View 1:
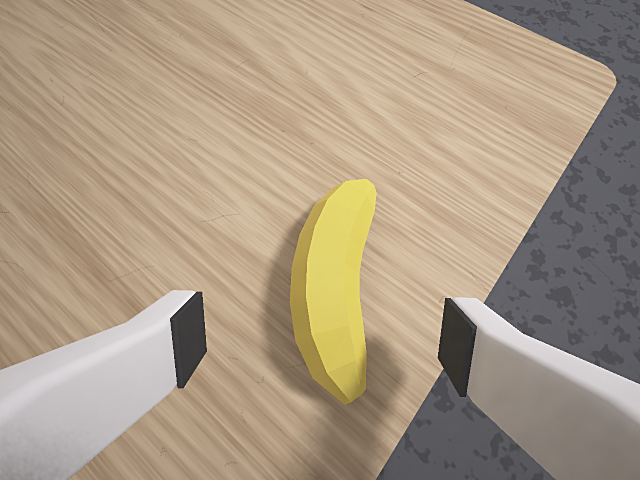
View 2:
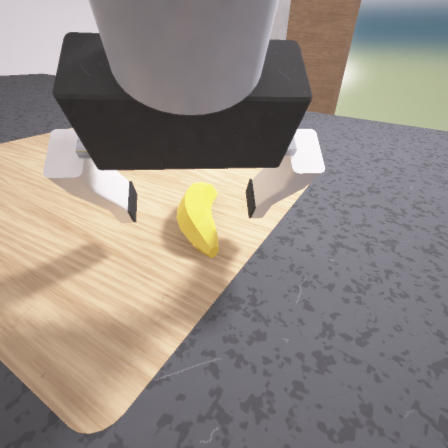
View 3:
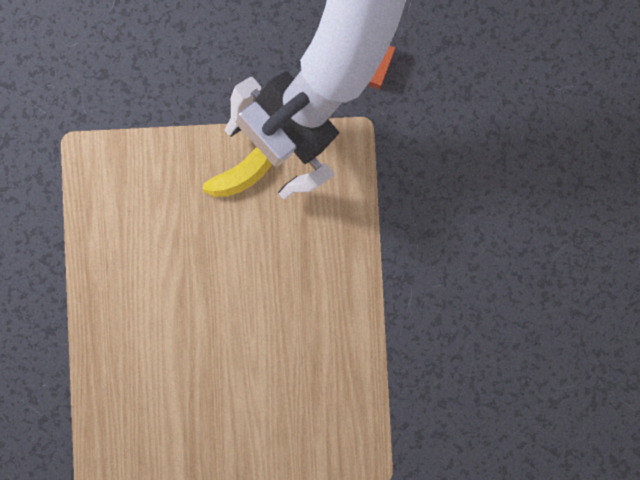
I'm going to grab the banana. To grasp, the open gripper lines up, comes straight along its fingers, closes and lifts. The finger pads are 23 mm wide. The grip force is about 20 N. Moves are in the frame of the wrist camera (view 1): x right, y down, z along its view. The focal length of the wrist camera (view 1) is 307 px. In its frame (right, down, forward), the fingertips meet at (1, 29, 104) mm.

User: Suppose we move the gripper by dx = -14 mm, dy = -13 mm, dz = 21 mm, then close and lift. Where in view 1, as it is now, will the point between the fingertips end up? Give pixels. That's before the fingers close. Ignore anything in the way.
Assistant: (286, 279)

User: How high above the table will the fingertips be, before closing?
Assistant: 13 mm

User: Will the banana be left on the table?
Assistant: No.
